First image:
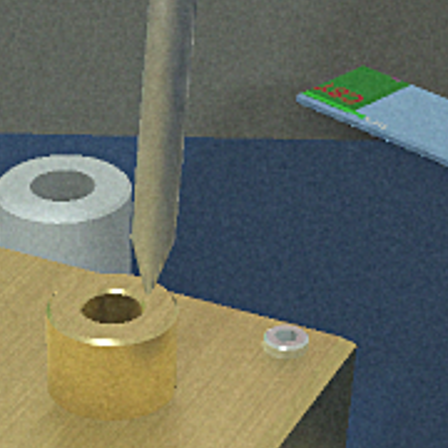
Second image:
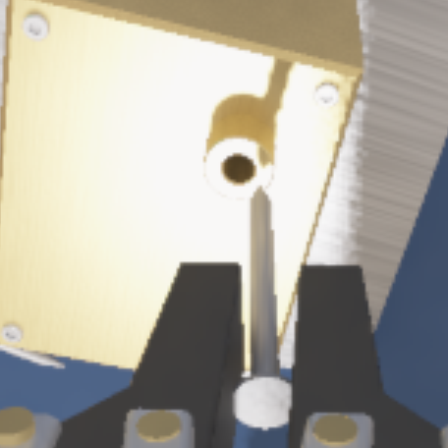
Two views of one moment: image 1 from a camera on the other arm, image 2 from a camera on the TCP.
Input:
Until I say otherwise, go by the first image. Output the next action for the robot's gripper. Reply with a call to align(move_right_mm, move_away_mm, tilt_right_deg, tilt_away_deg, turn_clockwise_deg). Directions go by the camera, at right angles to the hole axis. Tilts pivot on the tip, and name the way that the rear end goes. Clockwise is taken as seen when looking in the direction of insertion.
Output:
align(-3.4, 2.4, -3, 1, 0)
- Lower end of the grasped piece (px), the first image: [148, 292]
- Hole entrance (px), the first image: [112, 305]
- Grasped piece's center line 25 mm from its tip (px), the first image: [169, 45]
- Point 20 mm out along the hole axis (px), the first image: [113, 116]
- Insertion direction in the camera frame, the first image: [0.07, 0.79, 0.61]
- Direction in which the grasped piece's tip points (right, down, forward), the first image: [0.01, 0.78, 0.63]
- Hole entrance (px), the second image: [238, 169]
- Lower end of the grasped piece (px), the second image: [259, 186]
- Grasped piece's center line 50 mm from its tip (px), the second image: [264, 372]
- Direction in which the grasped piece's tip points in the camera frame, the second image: [-0.05, -0.62, 0.78]
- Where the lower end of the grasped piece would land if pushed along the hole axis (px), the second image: [260, 177]
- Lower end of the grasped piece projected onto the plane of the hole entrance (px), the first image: [147, 319]
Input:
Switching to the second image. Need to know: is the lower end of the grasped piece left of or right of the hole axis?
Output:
Right
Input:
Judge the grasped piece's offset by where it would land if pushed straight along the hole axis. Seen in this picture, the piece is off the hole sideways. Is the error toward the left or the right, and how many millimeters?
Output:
Toward the right, 4.0 mm
